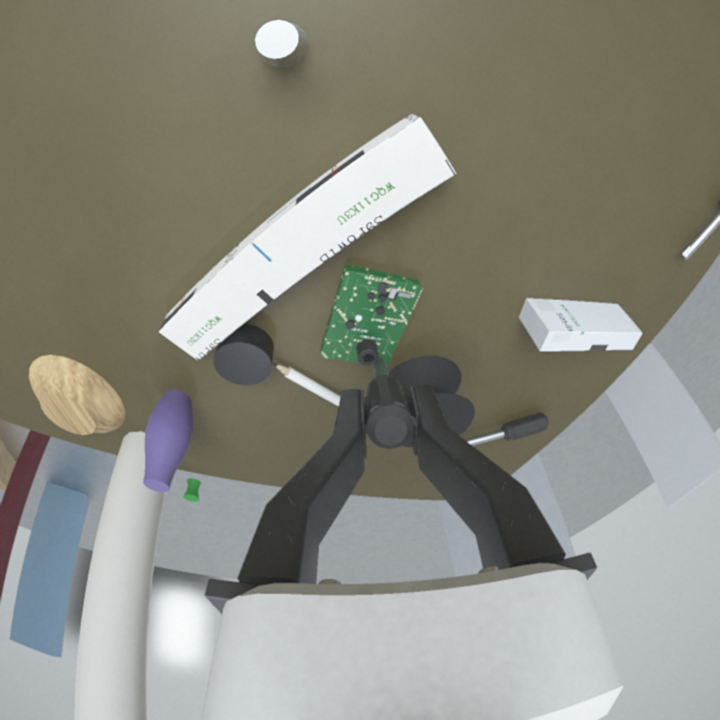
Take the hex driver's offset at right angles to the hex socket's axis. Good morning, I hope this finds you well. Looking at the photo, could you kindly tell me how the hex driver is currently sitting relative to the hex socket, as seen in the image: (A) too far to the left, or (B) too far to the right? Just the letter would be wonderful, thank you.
B

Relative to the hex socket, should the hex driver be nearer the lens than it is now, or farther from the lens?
Nearer

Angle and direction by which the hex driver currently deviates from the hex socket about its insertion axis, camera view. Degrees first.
18° counterclockwise

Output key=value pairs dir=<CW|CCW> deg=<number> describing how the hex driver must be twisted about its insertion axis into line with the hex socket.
dir=CW deg=18

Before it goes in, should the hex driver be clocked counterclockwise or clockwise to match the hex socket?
clockwise

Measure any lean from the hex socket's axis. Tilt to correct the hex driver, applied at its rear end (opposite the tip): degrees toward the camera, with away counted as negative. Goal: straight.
-32°
